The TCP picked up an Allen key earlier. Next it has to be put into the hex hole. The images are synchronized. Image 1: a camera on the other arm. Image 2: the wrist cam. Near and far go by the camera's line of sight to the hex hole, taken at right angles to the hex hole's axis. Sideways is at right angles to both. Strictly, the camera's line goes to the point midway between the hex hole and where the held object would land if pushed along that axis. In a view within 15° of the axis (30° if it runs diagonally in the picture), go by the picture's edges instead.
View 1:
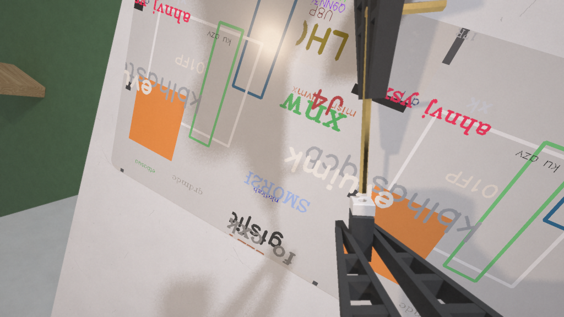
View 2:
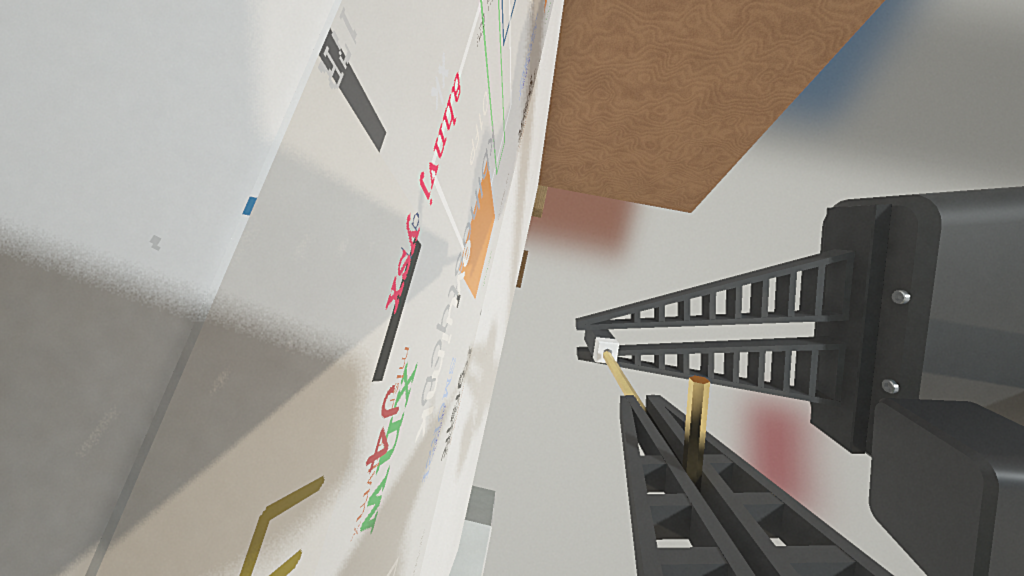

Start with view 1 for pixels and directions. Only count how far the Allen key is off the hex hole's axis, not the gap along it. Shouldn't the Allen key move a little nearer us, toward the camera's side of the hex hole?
Yes
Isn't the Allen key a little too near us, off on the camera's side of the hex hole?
No
